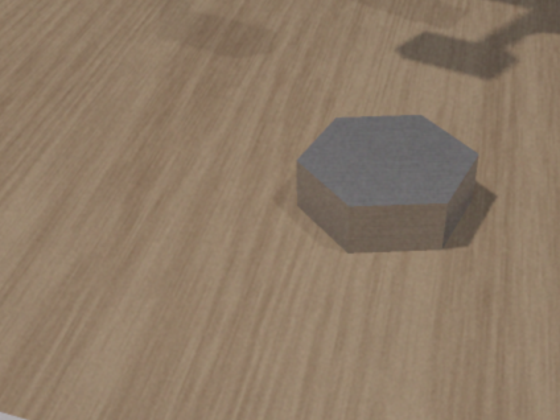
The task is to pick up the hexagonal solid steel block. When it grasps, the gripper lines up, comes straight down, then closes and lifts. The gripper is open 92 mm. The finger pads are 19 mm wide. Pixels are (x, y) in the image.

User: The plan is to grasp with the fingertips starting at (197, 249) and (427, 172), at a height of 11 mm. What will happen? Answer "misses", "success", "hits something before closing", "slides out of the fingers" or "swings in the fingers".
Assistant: hits something before closing
